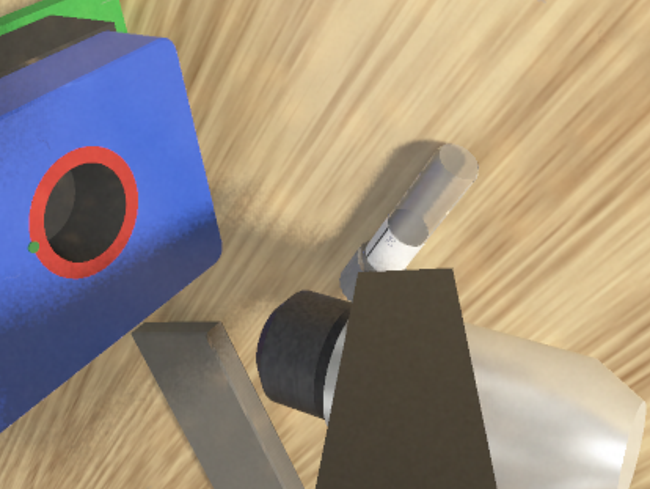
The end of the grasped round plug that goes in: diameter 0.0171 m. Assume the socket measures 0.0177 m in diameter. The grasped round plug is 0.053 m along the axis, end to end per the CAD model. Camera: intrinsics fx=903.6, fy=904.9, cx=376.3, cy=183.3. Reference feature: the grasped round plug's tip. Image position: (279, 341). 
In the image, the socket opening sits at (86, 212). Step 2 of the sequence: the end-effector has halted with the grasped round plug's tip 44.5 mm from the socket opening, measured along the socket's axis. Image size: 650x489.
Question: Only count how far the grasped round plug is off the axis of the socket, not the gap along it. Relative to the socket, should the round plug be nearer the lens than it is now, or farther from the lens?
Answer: Nearer
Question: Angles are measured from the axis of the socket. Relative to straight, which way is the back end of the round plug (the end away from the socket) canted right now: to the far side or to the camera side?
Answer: Far side
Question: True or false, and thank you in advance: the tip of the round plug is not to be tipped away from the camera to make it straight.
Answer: False
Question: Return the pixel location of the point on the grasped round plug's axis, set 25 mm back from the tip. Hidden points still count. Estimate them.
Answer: (430, 389)
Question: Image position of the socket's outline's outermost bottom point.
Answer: (69, 261)
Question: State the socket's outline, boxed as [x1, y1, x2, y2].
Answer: [43, 162, 125, 262]
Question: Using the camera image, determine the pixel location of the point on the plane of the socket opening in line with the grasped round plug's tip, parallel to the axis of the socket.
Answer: (81, 275)
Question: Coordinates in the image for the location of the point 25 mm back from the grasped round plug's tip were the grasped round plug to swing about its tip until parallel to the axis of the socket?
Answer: (423, 389)
